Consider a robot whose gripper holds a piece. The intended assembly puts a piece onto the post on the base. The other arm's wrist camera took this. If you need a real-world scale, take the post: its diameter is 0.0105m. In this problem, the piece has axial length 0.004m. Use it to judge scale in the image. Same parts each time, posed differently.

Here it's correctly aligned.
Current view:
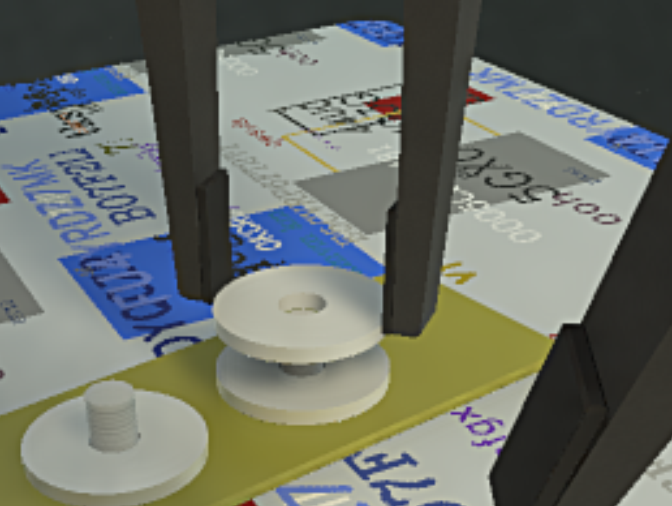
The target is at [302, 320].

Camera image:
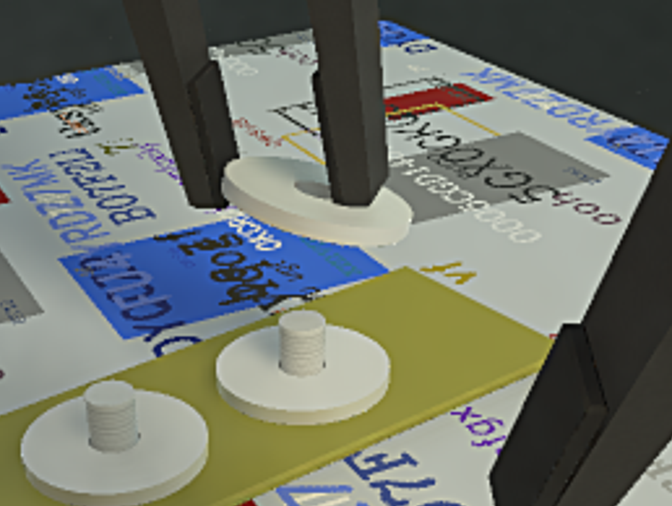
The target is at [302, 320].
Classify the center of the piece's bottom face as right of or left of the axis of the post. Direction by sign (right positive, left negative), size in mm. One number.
2.6
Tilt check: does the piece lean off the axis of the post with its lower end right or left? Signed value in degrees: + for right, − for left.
-15
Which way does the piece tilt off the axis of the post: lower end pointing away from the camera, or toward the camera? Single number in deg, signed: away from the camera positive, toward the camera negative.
-5
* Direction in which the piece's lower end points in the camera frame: [-0.20, 0.83, 0.52]
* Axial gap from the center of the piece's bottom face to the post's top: 28.2 mm

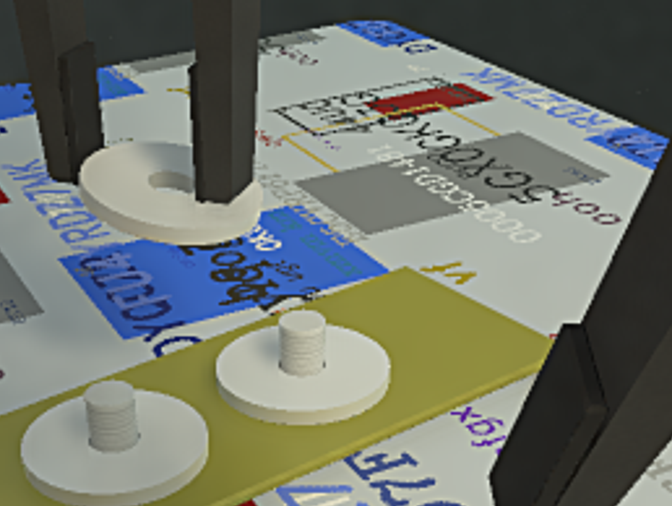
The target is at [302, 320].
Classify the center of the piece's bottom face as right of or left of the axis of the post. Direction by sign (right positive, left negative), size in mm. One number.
-28.8
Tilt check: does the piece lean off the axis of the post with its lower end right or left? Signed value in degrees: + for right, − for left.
-11
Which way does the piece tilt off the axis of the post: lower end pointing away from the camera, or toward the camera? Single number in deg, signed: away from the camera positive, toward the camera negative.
4
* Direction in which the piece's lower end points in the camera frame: [-0.14, 0.75, 0.64]
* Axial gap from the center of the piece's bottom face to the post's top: 27.4 mm

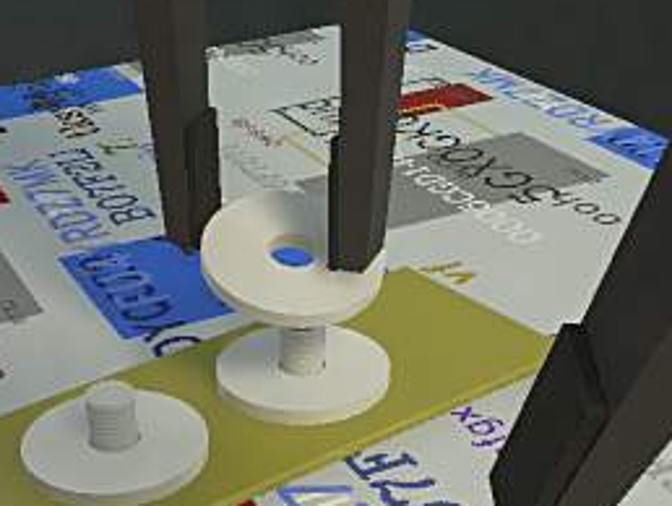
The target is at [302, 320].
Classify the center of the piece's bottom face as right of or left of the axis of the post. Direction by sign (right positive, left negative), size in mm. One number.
-2.4
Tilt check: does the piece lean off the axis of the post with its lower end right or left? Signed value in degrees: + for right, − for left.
-7
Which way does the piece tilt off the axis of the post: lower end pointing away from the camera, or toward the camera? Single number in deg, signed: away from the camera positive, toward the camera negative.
16
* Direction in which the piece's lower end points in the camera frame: [-0.05, 0.61, 0.79]
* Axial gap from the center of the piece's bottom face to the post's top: 14.0 mm

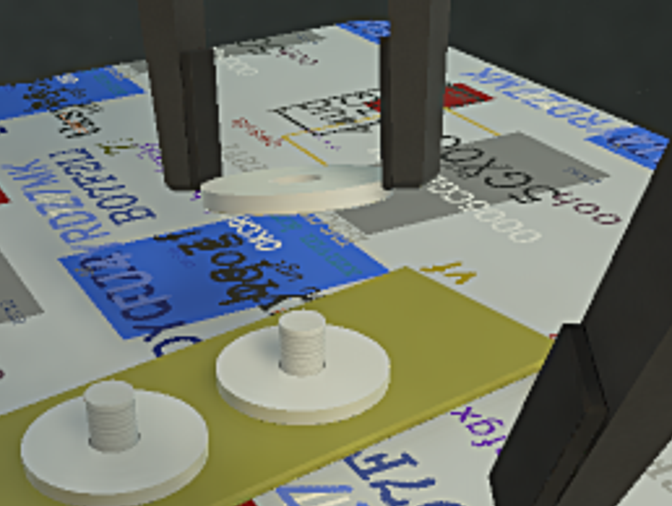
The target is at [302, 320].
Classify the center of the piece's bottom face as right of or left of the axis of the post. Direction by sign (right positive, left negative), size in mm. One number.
-1.1
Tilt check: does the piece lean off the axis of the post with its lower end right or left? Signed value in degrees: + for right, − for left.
2
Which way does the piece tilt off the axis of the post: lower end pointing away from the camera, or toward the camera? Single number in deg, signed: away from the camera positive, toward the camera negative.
-14
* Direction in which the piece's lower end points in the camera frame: [0.08, 0.92, 0.37]
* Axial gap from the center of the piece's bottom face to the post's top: 30.1 mm

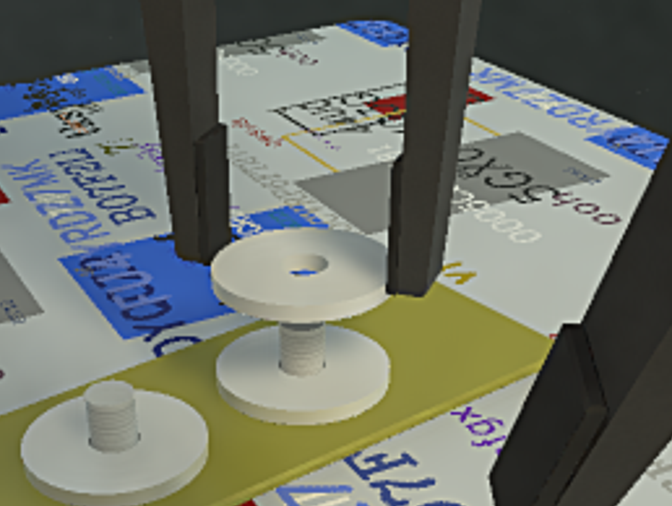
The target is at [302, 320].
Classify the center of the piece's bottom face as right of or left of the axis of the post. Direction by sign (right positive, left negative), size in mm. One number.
0.3
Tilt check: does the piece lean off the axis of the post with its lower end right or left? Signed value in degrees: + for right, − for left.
0
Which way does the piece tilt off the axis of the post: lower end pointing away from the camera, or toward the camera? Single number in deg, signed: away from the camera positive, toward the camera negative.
-1
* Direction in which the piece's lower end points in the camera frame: [0.06, 0.82, 0.57]
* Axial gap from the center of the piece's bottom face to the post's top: 11.3 mm

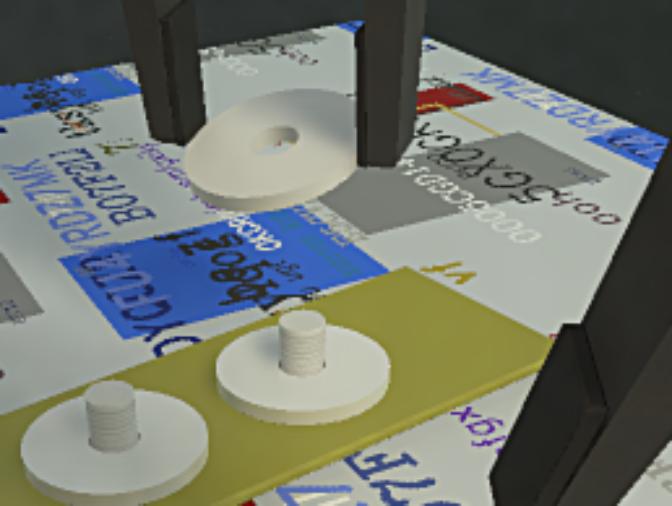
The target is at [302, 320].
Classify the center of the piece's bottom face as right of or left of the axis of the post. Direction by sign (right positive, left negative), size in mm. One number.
-5.2
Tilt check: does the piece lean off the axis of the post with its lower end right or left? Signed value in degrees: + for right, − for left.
11
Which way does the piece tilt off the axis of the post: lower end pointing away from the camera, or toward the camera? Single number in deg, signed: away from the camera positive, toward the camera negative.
12
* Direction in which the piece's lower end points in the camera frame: [0.26, 0.66, 0.71]
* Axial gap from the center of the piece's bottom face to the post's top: 34.7 mm

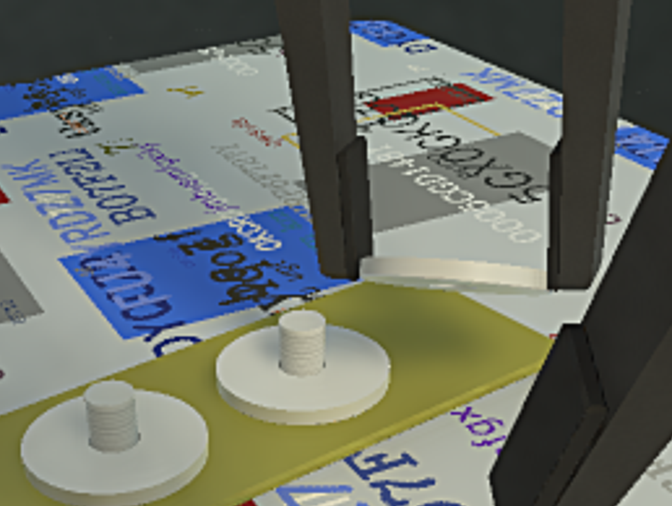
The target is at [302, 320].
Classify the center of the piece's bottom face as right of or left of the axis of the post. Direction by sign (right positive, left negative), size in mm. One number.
33.0
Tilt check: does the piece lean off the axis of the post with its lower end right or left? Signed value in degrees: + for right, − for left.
-4
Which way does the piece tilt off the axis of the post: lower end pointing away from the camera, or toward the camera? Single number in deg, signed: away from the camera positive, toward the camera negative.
-29
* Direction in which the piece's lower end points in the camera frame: [-0.09, 0.99, 0.13]
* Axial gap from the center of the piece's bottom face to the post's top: 11.6 mm
